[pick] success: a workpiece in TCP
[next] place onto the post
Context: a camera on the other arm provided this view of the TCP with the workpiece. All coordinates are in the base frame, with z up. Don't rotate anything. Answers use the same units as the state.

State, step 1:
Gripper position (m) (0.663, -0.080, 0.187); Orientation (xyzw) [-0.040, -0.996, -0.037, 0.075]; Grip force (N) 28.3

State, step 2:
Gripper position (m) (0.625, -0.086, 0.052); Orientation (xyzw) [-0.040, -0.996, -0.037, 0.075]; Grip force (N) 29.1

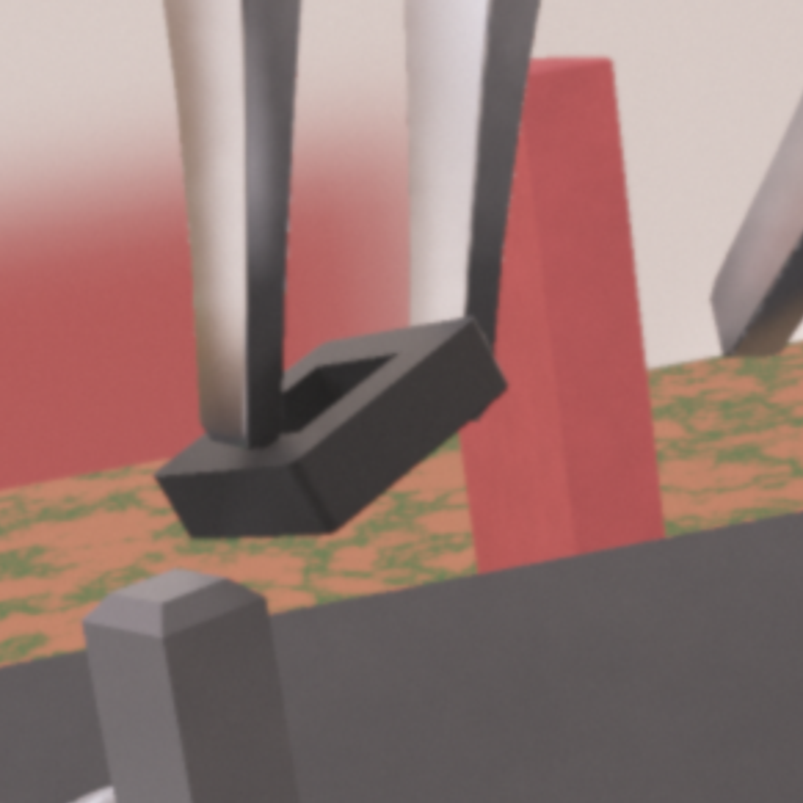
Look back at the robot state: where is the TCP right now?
(0.625, -0.086, 0.052)

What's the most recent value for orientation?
[-0.040, -0.996, -0.037, 0.075]

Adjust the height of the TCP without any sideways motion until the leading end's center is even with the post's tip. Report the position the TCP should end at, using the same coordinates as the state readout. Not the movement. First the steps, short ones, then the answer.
Now at (0.625, -0.086, 0.052)
Move by (0.000, 0.000, -0.006)
x: 0.625 + 0.000 = 0.625
y: -0.086 + 0.000 = -0.086
z: 0.052 - 0.006 = 0.046
Answer: (0.625, -0.086, 0.046)

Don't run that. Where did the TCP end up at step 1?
(0.663, -0.080, 0.187)
